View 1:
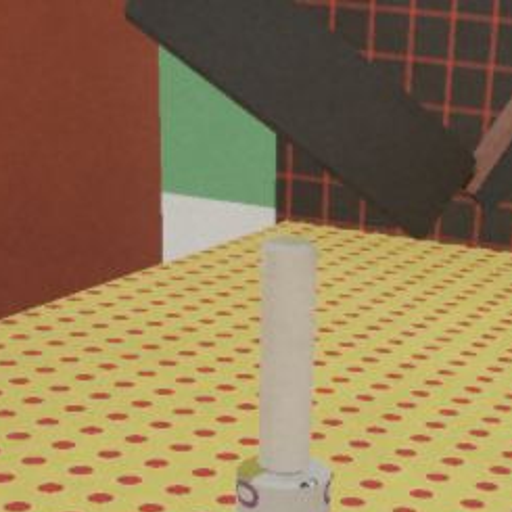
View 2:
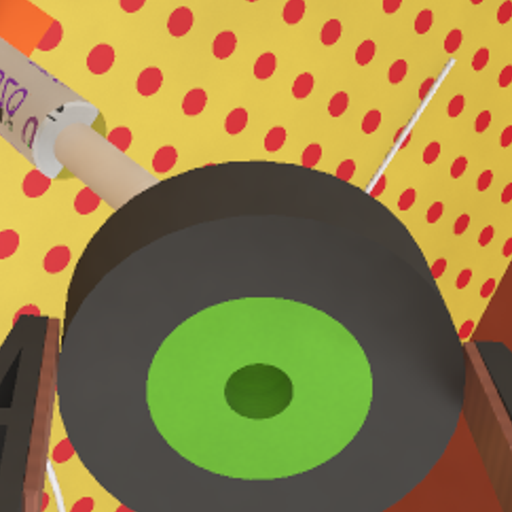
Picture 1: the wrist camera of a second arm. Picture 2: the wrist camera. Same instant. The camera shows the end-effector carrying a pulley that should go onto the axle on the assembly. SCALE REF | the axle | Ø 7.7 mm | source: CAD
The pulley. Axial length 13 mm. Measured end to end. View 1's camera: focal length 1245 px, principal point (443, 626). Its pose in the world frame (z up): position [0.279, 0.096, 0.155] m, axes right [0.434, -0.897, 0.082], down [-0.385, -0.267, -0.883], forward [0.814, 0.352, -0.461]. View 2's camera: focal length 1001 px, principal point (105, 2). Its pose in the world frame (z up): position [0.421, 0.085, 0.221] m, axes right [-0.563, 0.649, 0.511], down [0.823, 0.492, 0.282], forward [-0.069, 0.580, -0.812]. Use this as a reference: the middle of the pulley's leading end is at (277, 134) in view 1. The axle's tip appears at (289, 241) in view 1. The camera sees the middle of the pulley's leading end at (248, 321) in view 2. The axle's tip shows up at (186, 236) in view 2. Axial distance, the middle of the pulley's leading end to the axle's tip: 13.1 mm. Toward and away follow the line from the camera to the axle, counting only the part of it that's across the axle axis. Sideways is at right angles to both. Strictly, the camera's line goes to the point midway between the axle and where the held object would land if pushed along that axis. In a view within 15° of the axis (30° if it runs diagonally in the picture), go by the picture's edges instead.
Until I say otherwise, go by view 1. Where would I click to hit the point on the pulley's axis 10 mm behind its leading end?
(318, 70)
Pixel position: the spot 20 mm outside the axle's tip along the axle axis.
(293, 84)
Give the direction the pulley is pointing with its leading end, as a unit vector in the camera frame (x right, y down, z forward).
[-0.59, 0.77, 0.23]
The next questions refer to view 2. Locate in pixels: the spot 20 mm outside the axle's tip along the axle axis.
(278, 311)
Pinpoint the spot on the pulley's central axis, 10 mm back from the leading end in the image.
(256, 372)
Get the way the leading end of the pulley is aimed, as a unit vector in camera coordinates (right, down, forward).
[0.04, -0.34, 0.94]
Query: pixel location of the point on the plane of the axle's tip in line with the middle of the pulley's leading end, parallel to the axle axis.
(191, 272)
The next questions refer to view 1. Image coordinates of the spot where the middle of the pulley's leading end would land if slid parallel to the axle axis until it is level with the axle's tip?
(275, 231)
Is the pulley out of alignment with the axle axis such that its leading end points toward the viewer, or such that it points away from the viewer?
Toward
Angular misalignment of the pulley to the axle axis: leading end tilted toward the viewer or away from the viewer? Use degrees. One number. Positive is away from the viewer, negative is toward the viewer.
-7
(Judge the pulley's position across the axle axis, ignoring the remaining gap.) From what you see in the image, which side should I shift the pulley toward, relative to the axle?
The right
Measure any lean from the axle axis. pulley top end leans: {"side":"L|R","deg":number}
{"side":"R","deg":32}
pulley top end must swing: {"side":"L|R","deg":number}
{"side":"L","deg":32}
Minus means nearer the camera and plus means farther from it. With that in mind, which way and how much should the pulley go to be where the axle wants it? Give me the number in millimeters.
-6.0 mm
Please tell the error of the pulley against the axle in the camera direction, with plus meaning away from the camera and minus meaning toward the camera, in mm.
+6.0 mm
